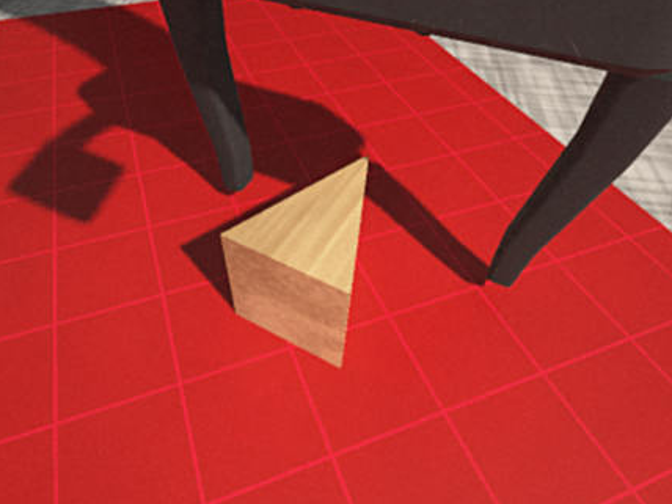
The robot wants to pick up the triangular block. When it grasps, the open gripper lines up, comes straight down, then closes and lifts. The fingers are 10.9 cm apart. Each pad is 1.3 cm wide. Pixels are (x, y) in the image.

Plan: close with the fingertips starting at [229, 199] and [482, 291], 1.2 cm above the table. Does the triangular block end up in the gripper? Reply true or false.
true
